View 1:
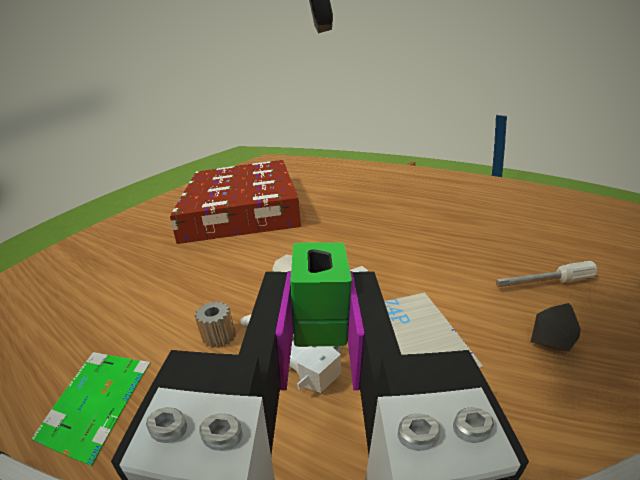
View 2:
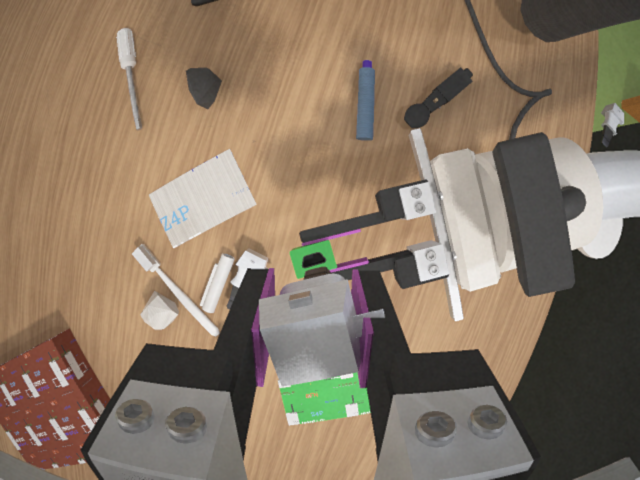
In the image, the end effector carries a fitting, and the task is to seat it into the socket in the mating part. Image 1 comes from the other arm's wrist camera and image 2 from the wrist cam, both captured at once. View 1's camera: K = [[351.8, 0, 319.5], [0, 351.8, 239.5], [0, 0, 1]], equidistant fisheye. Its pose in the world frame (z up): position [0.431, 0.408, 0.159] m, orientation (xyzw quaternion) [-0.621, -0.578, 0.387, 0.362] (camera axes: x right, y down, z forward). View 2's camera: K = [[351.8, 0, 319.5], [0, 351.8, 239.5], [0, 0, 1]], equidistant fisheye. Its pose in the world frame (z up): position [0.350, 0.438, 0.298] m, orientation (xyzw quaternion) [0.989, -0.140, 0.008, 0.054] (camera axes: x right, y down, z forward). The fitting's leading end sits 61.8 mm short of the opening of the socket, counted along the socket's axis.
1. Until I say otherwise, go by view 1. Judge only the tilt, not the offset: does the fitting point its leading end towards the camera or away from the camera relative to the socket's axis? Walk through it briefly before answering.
If it were straight, the fitting would be seen about 98° from end-on
It's seen about 103° from end-on
Its rear end leans 103 - 98 = 5° away from the camera, so its leading end points towards the camera
Answer: Towards

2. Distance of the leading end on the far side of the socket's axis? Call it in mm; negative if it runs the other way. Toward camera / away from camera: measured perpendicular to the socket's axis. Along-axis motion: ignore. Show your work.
Leading end at [325, 28], socket at [319, 260]
Gap along the axis ≈ 61.8 mm
Pushed straight in, it lands at [323, 264]
Its miss has a component of 3.6 px towards the camera
Scale that way ≈ 1.75 px/mm
Offset = 3.6 / 1.75 = 2.1 mm
Answer: -2.1

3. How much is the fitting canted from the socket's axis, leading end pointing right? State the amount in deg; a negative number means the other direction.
11
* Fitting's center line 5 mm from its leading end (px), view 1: [321, 9]
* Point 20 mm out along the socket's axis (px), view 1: [320, 193]
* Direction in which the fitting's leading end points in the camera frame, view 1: [0.19, 0.92, 0.35]
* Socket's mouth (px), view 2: [313, 259]
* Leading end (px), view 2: [317, 272]
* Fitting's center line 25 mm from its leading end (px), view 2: [314, 299]
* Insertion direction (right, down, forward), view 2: [-0.01, -0.04, 1.00]
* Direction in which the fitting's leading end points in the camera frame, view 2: [0.02, -0.24, 0.97]
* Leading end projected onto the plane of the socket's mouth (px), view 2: [316, 257]

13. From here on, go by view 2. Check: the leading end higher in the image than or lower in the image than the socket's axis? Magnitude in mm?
1.5 mm higher

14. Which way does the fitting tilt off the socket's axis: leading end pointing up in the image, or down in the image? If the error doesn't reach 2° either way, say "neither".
Up

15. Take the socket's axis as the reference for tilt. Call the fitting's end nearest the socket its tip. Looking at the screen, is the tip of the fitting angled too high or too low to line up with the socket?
Too high
